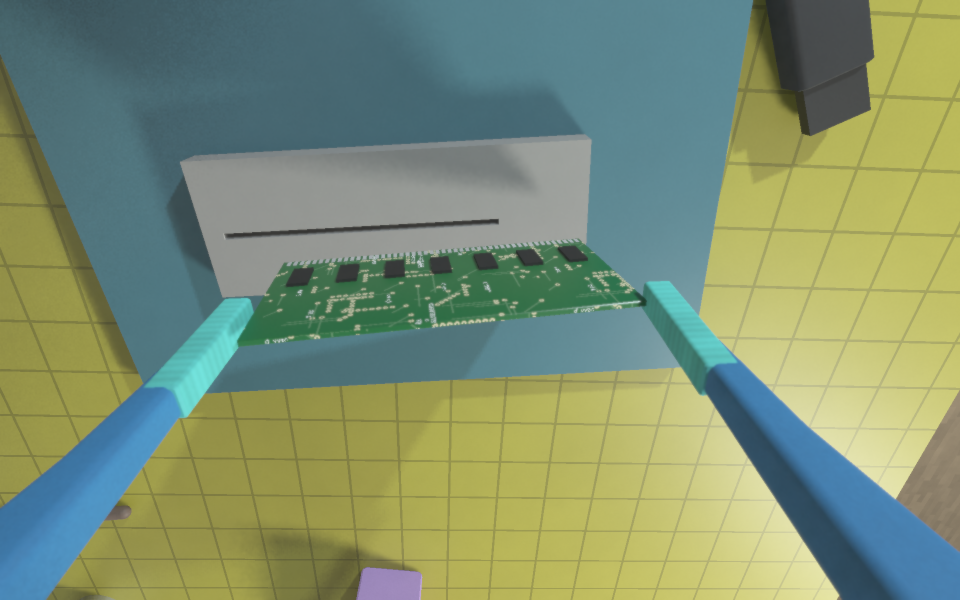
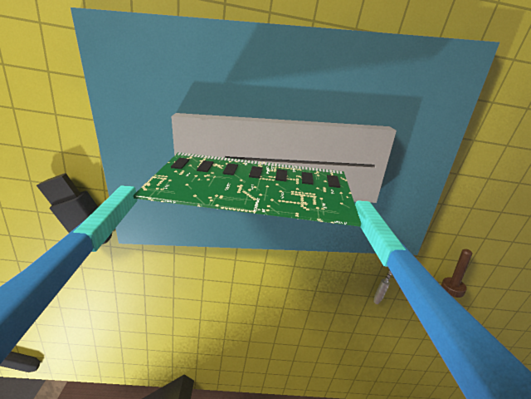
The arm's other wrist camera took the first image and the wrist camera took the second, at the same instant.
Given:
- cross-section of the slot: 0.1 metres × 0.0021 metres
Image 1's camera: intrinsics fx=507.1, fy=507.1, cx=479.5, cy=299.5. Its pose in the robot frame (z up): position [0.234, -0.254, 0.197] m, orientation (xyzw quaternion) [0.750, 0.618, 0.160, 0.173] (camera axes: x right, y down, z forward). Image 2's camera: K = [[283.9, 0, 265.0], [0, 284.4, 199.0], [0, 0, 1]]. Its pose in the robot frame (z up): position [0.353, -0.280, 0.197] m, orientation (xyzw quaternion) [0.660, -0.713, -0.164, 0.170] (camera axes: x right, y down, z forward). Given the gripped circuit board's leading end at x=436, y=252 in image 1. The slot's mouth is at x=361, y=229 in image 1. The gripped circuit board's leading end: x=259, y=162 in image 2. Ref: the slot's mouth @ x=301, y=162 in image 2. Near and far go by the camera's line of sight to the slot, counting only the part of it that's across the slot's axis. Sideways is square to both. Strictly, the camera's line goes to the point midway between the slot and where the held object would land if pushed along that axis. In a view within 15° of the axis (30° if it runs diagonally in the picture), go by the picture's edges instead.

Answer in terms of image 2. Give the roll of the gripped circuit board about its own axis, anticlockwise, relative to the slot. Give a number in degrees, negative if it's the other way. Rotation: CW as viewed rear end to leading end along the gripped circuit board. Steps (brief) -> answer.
Across its leading end, its midline runs from x=182, y=153 to x=339, y=172
Matched to the slot, that would run from x=182, y=155 to x=339, y=170
So it's rolled about 1° clockwise
=> -1

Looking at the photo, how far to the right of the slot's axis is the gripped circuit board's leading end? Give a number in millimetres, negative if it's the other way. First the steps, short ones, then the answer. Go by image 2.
Leading end at x=259, y=162, slot at x=301, y=162
Gap along the axis ≈ 16.7 mm
Pushed straight in, it lands at x=259, y=153
Its miss has a component of 39.1 px to the left
Scale that way ≈ 1.53 px/mm
Offset = 39.1 / 1.53 = 25.6 mm
=> -25.6

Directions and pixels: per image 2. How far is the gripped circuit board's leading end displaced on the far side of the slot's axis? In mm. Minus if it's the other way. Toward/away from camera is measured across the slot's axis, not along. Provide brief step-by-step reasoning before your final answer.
Image 2: leading end at x=259, y=162, slot at x=301, y=162
Image 1: leading end at x=436, y=252, slot at x=361, y=229
Let g be the gap along the axis, d the offset away from image 2's camera, and s the offset to the right in image 2
s ≈ -25.5 mm
In image 2 it looks -9.2 mm out along the axis: 0.37 g + 0.91 d + 0.17 s = -9.2
In image 1 it looks -5.4 mm out along the axis: 0.38 g - 0.57 d + 0.73 s = -5.4
Solving: g = 16.6 mm, d = -12.1 mm
=> -12.1

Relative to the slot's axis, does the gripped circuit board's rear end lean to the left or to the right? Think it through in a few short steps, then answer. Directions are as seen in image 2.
Leading end at x=259, y=162
50 mm back along its center line: x=246, y=205
If it were straight, that would be at x=260, y=201
The difference has a component of 15.0 px to the left
At about 2.25 px/mm, that's 15.0 / 2.25 = 6.7 mm
Its rear end leans asin(6.7 / 50) = 8° that way, so its leading end points to the right
=> Left

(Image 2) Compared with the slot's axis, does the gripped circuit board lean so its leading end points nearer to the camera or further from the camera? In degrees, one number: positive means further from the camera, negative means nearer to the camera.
-1

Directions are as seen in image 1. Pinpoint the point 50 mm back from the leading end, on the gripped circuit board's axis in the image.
x=450, y=315

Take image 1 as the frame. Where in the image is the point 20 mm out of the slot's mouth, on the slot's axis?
x=350, y=249

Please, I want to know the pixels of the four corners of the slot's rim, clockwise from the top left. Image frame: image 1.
x=229, y=233, x=492, y=219, x=492, y=224, x=231, y=239

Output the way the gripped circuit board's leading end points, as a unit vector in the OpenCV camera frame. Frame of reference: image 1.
[-0.15, -0.40, 0.90]

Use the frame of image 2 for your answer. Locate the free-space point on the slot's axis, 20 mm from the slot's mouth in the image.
x=306, y=173

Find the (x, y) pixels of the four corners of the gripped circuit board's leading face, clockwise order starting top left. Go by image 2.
x=182, y=152, x=339, y=170, x=338, y=173, x=182, y=155

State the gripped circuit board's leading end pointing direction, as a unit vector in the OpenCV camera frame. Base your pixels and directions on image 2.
[0.10, -0.49, 0.86]

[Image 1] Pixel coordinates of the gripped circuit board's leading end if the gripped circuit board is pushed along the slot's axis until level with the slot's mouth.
x=438, y=235
